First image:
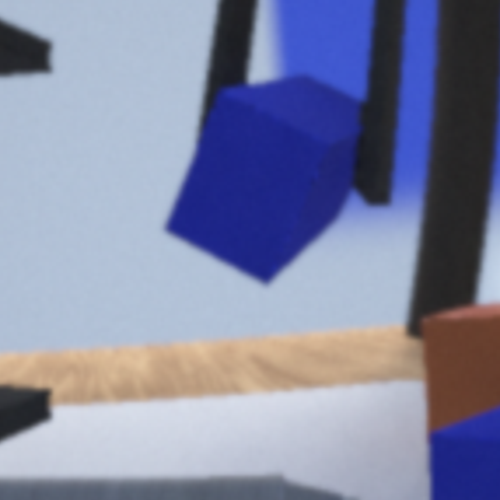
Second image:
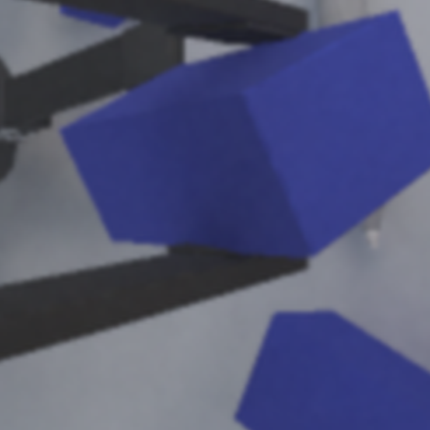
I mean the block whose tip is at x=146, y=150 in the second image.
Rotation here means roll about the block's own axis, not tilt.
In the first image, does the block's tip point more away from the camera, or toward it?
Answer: Toward
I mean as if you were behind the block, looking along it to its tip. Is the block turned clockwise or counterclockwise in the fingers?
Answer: Counterclockwise
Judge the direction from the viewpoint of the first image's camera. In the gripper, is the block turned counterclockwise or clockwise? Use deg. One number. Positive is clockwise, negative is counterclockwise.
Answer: 26
